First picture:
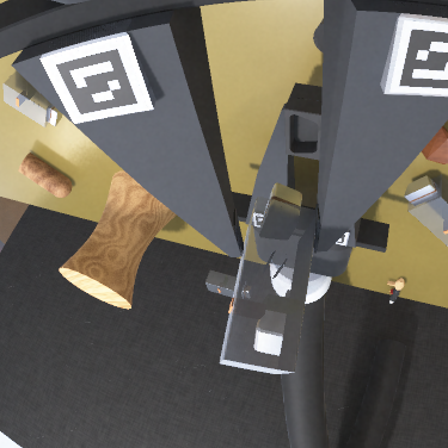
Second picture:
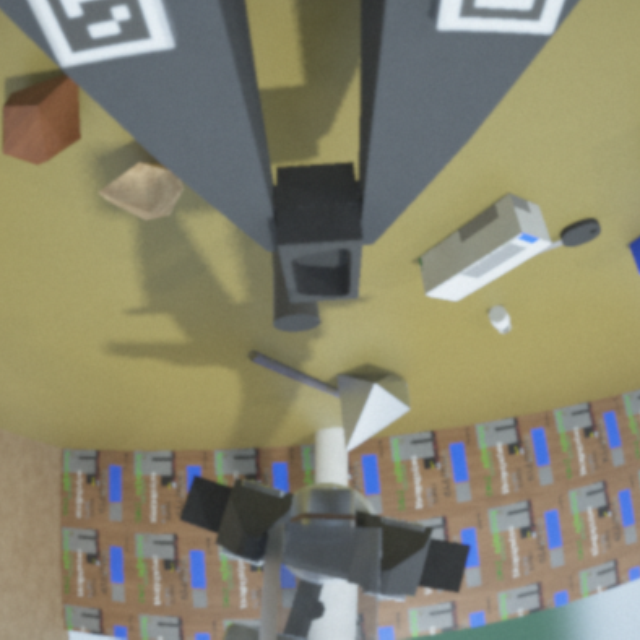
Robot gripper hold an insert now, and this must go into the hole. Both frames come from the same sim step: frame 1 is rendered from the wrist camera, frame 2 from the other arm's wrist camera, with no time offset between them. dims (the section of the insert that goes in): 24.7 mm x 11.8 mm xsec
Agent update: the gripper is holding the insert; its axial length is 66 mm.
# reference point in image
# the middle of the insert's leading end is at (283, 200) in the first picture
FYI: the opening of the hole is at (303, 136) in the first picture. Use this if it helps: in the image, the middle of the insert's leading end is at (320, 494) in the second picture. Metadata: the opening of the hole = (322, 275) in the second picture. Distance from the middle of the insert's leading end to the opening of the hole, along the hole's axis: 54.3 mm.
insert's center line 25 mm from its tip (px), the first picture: (273, 258)
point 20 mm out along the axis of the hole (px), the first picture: (294, 163)
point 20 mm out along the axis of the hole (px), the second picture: (327, 349)
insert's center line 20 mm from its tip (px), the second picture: (316, 570)
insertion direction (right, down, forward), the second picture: [-0.05, -0.87, 0.49]
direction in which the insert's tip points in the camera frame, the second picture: [0.05, -0.81, 0.58]
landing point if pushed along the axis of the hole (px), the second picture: (310, 300)
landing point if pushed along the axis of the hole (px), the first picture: (311, 115)
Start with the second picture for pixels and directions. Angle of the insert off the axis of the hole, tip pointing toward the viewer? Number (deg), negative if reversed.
-6.5
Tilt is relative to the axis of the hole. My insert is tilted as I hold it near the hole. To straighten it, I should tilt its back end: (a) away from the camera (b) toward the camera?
a
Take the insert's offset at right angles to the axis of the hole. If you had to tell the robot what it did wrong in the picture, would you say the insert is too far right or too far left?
I'd say it's too far left.
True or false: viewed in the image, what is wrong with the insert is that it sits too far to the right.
False
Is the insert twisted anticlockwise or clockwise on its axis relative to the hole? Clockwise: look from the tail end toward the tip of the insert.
clockwise
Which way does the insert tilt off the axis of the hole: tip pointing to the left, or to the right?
right
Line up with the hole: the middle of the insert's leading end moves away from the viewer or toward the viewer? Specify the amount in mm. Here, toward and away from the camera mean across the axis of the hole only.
15.6 mm toward
